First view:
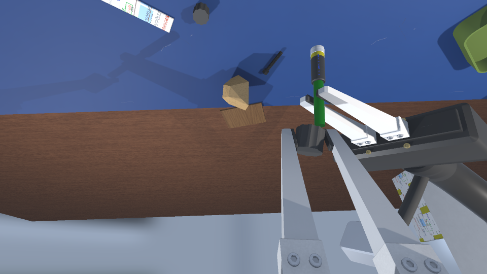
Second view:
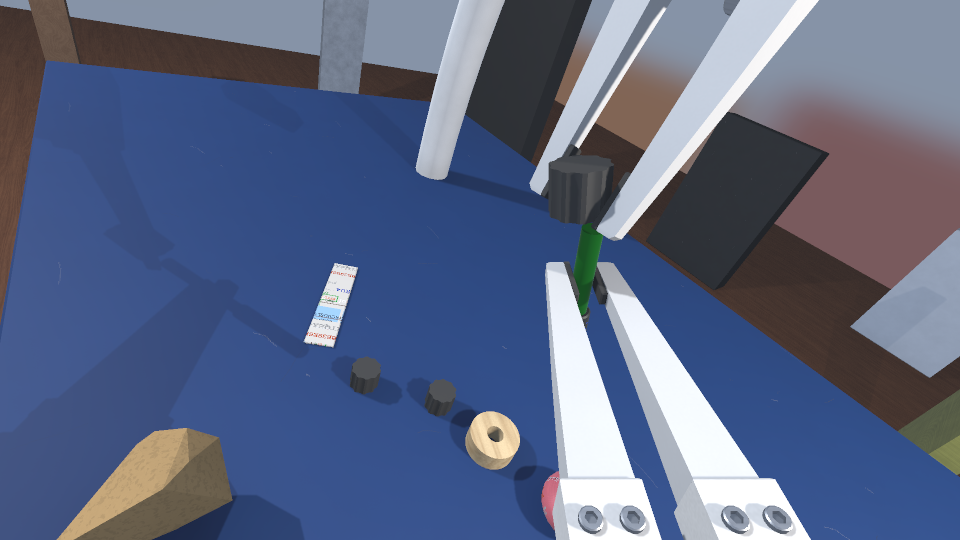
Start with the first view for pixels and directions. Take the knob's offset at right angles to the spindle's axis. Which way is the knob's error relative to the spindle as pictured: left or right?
Left
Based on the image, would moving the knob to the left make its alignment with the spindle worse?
Yes
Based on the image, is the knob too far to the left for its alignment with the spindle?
Yes
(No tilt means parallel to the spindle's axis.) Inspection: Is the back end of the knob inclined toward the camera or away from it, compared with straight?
The back end is inclined 3° toward the camera.
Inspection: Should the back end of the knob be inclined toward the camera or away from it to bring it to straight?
The back end should be inclined 3° away from the camera.
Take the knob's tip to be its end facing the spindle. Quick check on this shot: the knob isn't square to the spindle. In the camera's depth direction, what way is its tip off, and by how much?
Away from the camera, 3°
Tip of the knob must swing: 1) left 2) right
1
